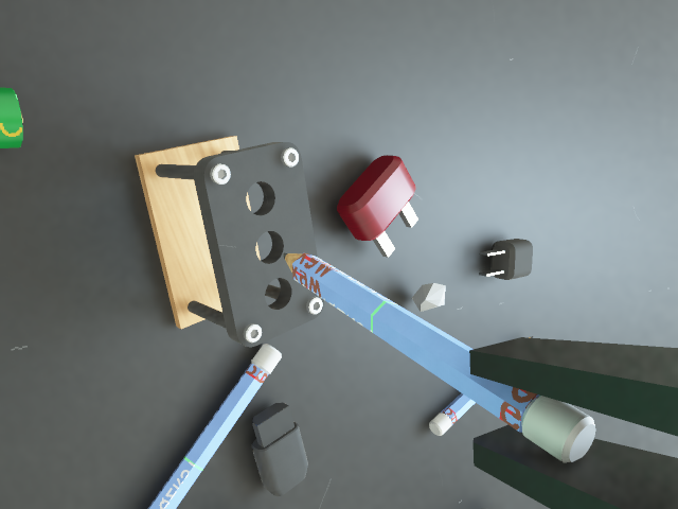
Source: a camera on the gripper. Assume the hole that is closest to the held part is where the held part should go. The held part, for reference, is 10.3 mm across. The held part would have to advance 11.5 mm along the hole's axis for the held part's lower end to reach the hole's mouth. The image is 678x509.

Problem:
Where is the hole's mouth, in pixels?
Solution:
[270, 247]
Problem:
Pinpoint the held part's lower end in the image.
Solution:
[284, 254]
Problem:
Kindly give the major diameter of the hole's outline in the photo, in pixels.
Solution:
33 px
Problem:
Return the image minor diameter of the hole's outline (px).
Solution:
27 px
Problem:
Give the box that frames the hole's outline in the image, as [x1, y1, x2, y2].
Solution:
[255, 231, 283, 263]
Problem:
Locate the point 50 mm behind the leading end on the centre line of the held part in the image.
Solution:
[380, 315]
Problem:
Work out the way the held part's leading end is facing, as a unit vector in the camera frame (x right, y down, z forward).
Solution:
[-0.59, -0.33, 0.74]
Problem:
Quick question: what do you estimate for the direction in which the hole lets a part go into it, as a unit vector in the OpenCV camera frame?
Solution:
[-0.64, -0.13, 0.75]
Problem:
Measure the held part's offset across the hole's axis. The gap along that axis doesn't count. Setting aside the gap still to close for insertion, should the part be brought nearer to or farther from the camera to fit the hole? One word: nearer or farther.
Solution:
farther
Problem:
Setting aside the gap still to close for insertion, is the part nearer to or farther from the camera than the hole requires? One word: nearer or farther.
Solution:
nearer
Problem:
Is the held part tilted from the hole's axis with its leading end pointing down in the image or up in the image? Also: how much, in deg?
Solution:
Up, 12°
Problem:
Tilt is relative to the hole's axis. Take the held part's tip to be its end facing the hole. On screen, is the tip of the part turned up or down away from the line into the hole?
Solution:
up
